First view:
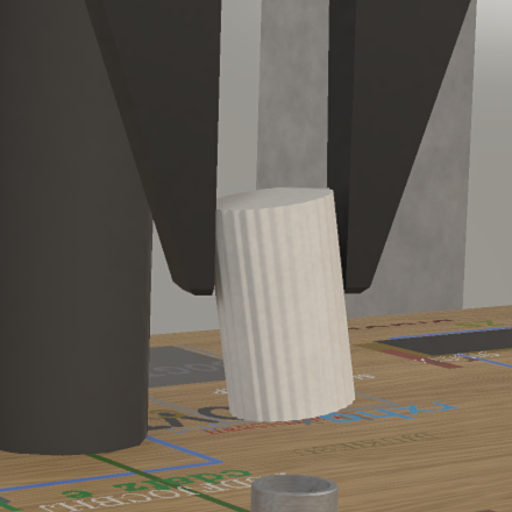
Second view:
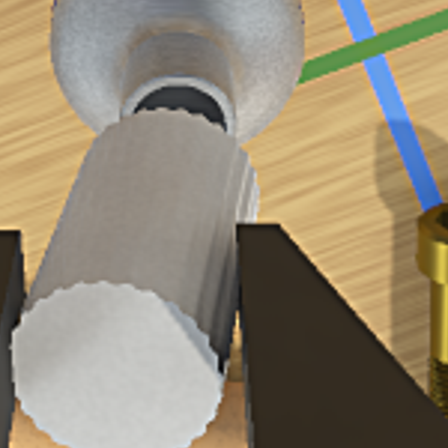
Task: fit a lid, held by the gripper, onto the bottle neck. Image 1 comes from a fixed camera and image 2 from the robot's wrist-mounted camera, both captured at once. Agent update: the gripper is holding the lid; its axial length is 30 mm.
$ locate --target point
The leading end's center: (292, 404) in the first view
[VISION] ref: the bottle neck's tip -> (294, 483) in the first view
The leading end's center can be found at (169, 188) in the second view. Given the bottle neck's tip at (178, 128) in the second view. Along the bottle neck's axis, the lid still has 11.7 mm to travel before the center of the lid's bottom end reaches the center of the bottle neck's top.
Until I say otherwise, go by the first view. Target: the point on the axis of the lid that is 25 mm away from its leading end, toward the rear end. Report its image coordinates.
(272, 230)
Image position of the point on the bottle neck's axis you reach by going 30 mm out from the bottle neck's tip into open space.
(301, 275)
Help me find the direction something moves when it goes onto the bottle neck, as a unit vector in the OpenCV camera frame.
[-0.03, 0.99, 0.17]
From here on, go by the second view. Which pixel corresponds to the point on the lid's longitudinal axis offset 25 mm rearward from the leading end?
(123, 340)
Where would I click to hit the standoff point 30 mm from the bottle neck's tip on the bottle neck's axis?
(179, 286)
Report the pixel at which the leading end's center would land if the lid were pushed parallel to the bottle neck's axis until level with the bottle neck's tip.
(169, 133)
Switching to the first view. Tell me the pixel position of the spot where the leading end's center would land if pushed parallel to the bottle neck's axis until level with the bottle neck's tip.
(289, 485)
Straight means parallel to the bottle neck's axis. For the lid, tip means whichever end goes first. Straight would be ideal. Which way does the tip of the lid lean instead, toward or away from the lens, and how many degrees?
Away from the lens, 4°
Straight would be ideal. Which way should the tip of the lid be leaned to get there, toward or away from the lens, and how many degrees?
Toward the lens, 4°
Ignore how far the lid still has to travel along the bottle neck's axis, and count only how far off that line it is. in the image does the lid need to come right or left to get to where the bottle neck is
right
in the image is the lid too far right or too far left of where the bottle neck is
too far left
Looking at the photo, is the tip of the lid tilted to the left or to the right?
To the right.
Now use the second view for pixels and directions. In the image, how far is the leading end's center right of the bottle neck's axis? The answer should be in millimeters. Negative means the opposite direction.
-0.9
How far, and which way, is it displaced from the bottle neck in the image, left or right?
0.9 mm left
